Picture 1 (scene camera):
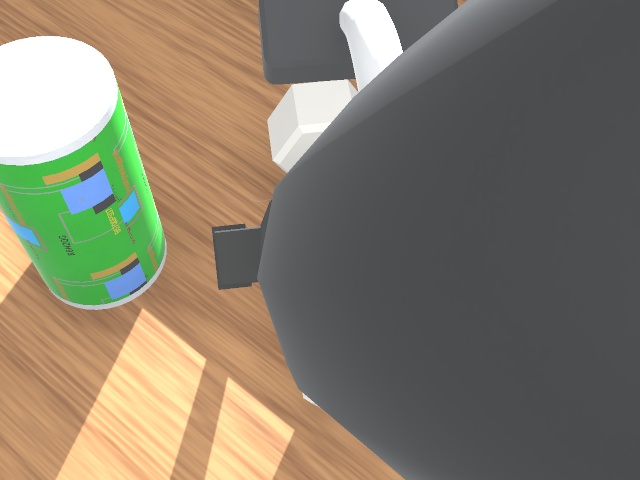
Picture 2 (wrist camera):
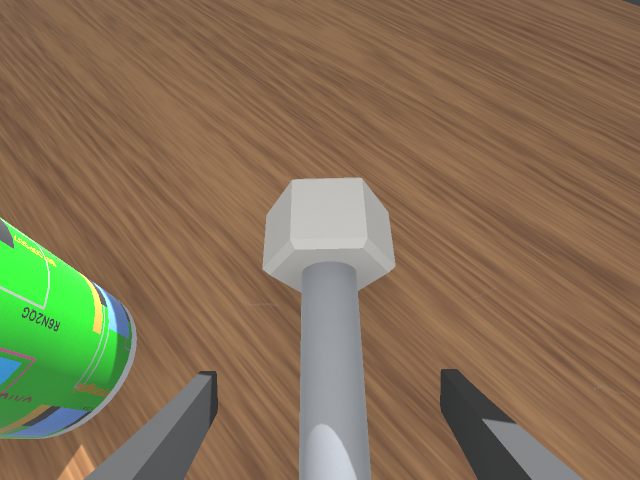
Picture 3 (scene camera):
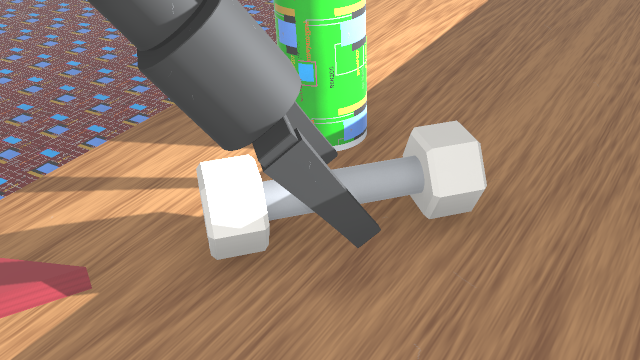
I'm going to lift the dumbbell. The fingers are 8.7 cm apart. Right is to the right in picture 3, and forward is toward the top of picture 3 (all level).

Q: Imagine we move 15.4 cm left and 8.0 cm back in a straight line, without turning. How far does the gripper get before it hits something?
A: About 7.0 cm
